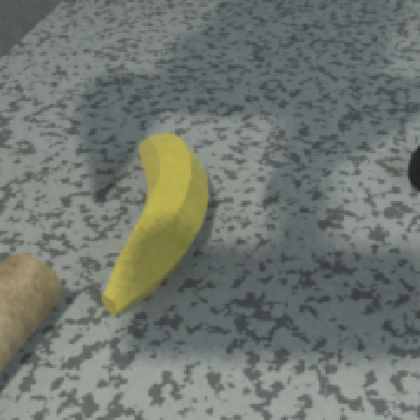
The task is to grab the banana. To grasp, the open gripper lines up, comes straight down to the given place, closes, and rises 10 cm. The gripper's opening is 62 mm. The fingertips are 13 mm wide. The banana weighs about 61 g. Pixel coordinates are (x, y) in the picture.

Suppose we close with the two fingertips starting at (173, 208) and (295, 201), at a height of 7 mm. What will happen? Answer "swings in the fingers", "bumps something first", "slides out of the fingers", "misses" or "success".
bumps something first
